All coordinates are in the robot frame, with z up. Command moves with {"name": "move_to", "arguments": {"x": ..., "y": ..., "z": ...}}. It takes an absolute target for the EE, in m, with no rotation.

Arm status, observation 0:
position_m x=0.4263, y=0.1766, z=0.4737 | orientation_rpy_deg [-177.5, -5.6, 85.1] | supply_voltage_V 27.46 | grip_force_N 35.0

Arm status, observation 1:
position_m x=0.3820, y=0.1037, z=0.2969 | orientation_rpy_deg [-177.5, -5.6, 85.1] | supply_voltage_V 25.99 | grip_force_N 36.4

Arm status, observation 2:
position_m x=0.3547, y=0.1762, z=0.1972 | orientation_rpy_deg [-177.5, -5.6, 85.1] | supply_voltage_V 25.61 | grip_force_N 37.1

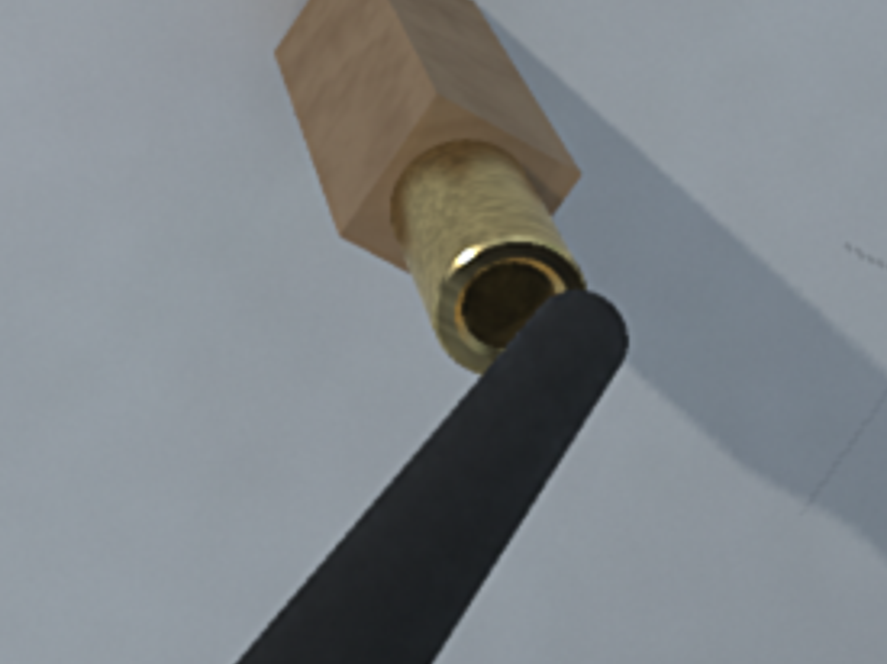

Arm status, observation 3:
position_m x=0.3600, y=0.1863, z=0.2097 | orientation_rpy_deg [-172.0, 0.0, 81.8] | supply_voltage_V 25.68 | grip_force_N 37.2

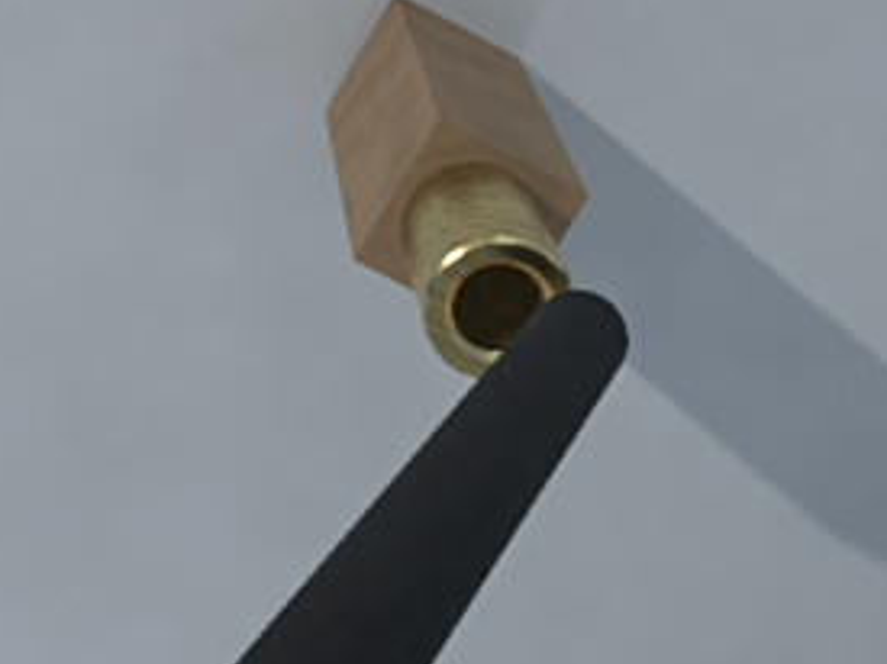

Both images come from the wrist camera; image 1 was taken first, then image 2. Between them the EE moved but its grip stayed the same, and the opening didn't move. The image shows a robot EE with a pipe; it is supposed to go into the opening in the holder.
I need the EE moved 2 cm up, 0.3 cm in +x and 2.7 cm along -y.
{"name": "move_to", "arguments": {"x": 0.3630, "y": 0.1593, "z": 0.2297}}

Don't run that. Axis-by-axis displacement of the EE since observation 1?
x=-0.0220, y=0.0826, z=-0.0872

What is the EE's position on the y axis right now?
0.1863
